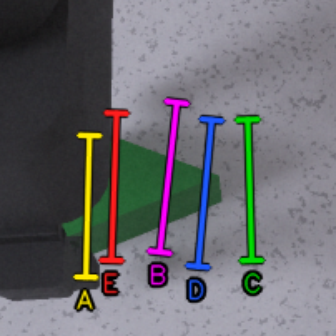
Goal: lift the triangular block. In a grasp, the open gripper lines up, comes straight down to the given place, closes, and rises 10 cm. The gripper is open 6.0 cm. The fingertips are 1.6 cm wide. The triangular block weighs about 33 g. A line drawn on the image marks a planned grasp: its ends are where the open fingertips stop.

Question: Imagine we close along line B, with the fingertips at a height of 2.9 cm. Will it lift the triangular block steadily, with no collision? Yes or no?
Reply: No
